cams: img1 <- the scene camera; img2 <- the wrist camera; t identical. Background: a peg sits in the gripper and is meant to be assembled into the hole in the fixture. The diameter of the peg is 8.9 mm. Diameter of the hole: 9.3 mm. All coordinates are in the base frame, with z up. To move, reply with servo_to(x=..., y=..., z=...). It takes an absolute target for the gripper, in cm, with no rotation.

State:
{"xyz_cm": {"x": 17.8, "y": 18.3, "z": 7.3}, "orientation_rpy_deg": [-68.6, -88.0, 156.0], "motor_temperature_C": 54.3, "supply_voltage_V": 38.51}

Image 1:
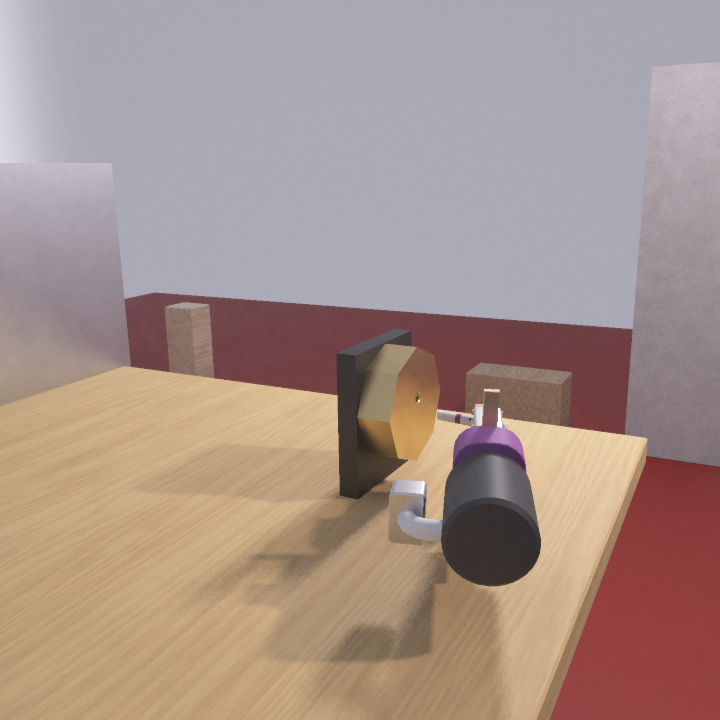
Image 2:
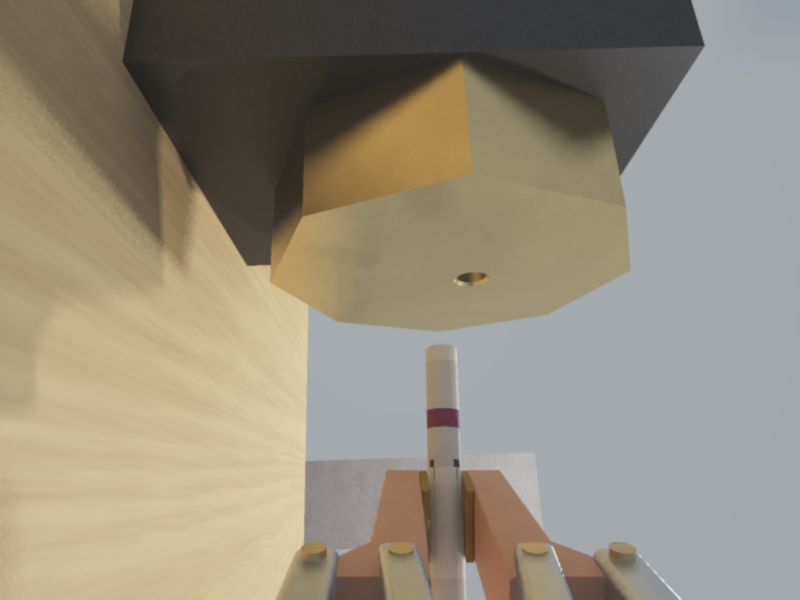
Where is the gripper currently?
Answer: {"x": 17.8, "y": 18.3, "z": 7.3}
